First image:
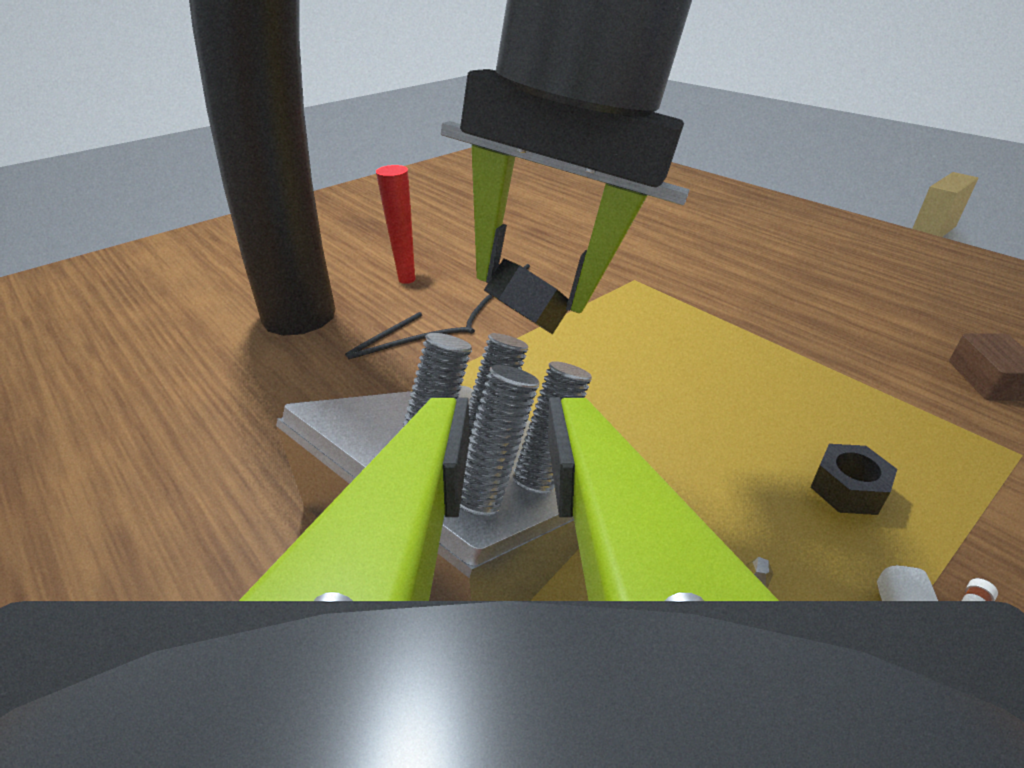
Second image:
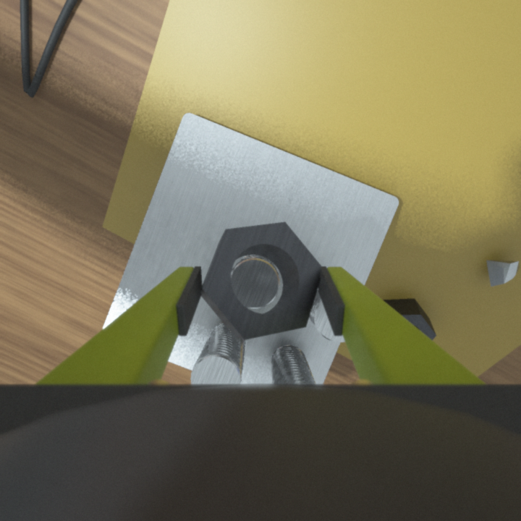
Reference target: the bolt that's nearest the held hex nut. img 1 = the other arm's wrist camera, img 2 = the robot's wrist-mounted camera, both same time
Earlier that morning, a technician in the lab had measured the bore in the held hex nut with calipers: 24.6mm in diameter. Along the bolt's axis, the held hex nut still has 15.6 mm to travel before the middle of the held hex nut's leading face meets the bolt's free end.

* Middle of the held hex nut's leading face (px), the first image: [517, 312]
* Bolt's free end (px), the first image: [508, 340]
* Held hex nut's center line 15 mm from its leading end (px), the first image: [533, 288]
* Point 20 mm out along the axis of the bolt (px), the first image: [519, 305]
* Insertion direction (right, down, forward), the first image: [-0.28, 0.92, 0.29]
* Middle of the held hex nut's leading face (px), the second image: [253, 284]
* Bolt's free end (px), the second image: [254, 283]
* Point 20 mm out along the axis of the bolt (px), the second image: [253, 290]
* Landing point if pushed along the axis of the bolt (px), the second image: [254, 279]
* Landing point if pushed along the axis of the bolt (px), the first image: [509, 339]

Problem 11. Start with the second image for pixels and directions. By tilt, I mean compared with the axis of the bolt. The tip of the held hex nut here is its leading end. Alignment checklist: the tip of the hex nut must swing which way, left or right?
right

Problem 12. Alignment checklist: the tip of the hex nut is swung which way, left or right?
left

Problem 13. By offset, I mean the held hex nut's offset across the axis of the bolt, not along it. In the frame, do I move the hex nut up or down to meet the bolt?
down

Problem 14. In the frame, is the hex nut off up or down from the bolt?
up

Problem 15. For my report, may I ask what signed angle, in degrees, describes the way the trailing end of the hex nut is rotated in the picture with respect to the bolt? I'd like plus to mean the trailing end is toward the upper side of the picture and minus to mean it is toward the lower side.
+13°

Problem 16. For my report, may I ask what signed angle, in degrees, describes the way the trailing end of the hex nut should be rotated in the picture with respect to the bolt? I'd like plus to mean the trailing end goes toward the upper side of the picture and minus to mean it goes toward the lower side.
-13°
